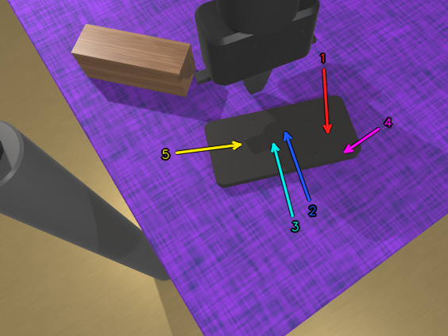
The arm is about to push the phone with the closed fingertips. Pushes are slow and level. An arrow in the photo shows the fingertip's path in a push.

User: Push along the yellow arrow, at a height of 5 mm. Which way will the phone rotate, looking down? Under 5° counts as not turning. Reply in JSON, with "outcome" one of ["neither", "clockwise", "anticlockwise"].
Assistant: {"outcome": "neither"}
